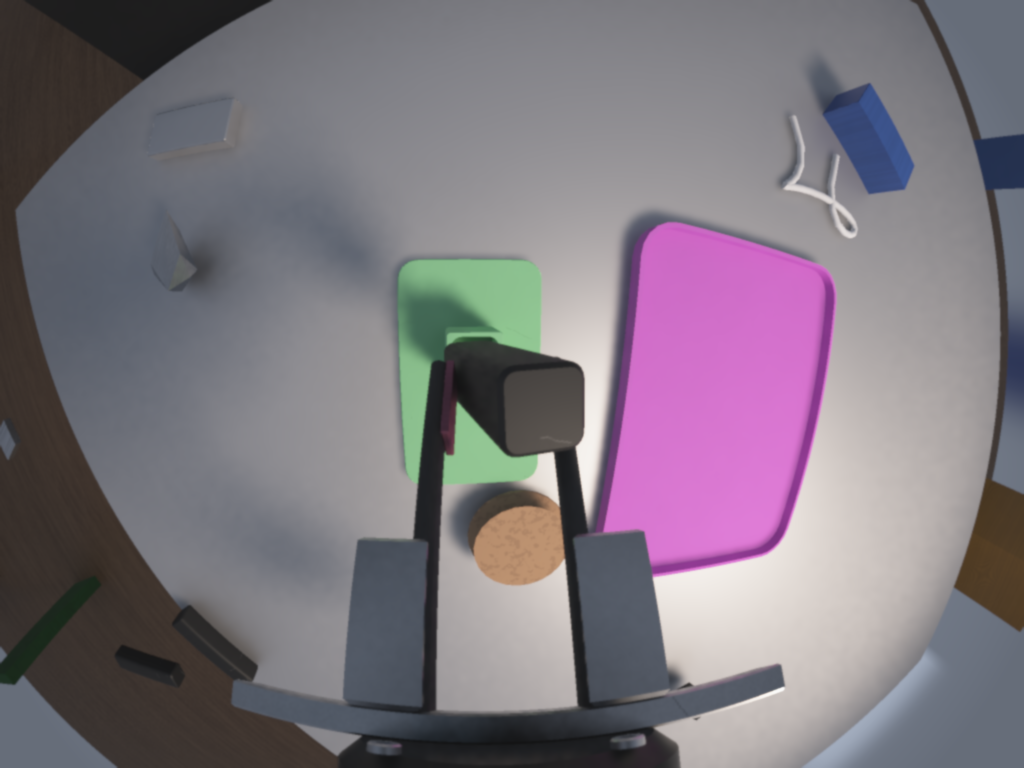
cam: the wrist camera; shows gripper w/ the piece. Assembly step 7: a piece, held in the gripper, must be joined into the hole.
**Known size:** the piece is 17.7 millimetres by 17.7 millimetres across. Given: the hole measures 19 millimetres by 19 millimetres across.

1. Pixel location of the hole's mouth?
(475, 360)
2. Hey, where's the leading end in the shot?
(470, 367)
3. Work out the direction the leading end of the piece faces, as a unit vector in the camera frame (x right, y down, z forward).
[-0.30, -0.16, 0.94]
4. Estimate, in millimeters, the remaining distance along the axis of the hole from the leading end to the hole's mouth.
Hard to tell when looking along the axis: probably 22 to 39 mm. A look from the side would settle it.
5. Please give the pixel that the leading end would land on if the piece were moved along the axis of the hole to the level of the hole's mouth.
(466, 357)
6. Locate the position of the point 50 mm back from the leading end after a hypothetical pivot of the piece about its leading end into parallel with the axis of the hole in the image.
(484, 403)
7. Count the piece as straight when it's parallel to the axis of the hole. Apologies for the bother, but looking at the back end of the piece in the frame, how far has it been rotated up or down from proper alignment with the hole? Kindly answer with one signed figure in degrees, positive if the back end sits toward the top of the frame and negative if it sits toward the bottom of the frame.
+2.1°
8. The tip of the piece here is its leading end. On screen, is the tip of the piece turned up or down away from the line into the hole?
down
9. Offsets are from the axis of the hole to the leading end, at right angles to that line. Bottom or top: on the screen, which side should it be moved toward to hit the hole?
bottom
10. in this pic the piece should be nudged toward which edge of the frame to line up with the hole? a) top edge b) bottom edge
b
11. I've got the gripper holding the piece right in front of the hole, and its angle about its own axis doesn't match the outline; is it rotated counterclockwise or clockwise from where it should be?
It's rotated 2.1° counterclockwise from where it should be.
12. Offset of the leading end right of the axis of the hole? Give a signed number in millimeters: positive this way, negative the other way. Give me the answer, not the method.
-4
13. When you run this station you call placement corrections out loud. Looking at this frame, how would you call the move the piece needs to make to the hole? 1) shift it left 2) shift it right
2
